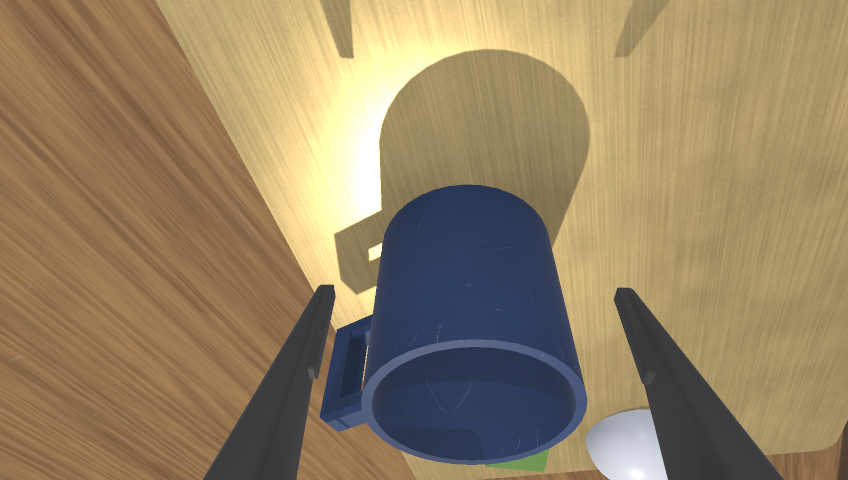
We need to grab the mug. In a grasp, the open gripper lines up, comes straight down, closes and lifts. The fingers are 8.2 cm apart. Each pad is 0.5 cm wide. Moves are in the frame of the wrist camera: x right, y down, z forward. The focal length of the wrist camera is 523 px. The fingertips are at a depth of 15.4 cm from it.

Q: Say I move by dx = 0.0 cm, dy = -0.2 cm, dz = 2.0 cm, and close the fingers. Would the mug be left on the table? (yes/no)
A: yes

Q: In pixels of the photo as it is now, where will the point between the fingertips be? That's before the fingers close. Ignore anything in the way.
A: (468, 278)

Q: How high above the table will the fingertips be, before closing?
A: 5.0 cm

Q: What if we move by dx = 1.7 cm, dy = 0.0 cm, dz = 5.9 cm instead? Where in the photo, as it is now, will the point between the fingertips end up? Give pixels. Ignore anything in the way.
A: (502, 276)

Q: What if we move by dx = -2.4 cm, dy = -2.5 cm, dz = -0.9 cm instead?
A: (389, 202)
